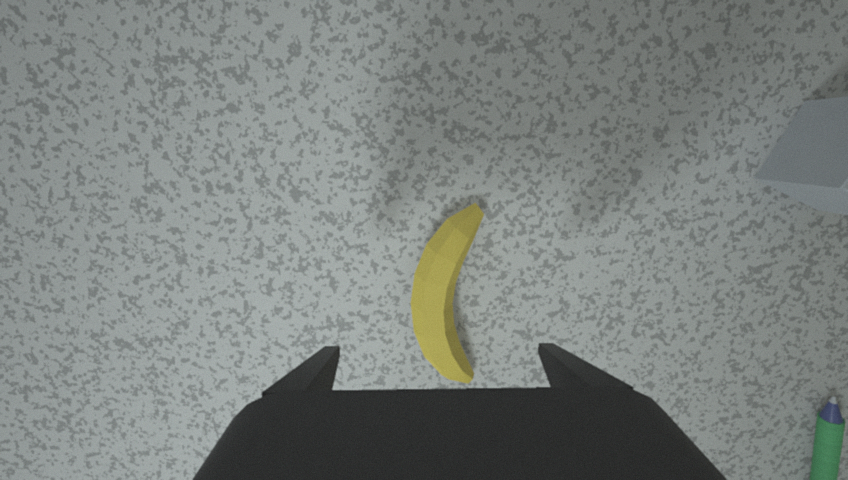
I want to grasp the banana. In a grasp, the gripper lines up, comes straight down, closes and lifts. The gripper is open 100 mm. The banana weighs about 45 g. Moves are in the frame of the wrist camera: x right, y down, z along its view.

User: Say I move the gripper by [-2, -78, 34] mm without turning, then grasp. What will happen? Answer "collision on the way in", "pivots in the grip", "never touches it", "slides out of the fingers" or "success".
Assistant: never touches it
